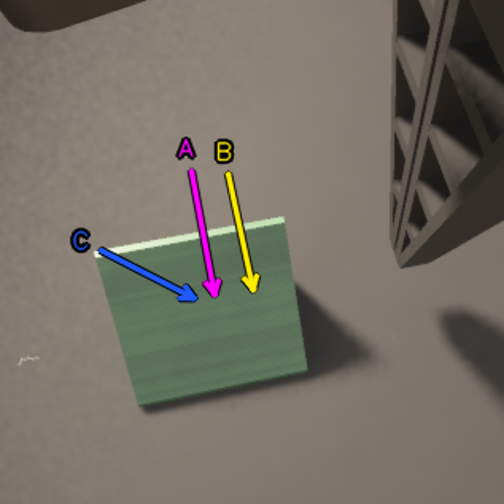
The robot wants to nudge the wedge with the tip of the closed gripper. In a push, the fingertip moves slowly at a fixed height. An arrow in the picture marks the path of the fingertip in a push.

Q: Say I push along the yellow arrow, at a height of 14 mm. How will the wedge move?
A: It slides, and turns clockwise by about 35° (seen from above).
